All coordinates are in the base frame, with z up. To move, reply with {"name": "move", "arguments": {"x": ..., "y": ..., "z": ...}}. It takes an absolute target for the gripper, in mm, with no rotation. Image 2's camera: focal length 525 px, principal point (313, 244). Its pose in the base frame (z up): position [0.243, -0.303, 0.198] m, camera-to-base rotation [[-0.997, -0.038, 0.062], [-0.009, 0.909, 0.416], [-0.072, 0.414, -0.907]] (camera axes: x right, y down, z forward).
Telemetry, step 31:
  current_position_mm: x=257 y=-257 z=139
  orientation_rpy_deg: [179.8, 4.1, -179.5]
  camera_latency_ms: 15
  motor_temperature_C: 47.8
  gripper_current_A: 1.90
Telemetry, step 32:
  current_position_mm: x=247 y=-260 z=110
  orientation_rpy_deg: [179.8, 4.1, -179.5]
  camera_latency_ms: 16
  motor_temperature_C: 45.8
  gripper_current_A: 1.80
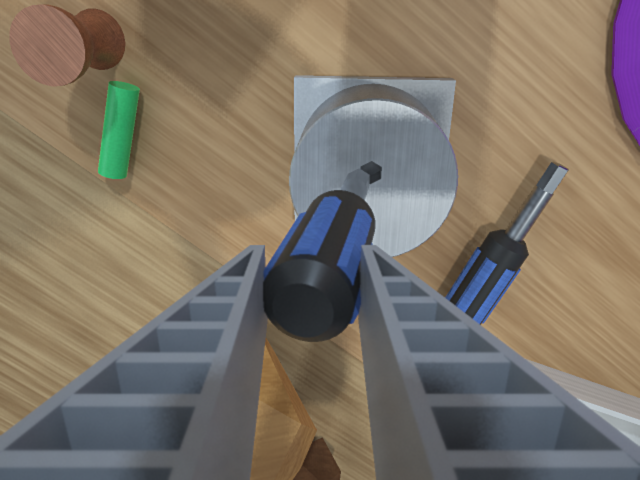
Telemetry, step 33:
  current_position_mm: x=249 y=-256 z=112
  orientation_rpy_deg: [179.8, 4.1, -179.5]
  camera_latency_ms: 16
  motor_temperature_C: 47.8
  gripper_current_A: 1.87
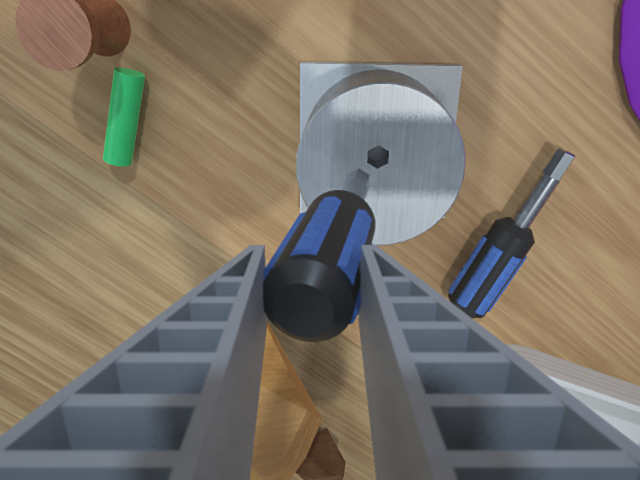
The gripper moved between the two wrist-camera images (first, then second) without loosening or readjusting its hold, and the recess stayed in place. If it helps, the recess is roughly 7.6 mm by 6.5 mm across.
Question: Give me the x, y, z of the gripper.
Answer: x=249 y=-256 z=112
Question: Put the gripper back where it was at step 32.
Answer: {"name": "move", "arguments": {"x": 247, "y": -260, "z": 110}}
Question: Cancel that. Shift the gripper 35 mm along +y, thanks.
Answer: {"name": "move", "arguments": {"x": 249, "y": -221, "z": 112}}
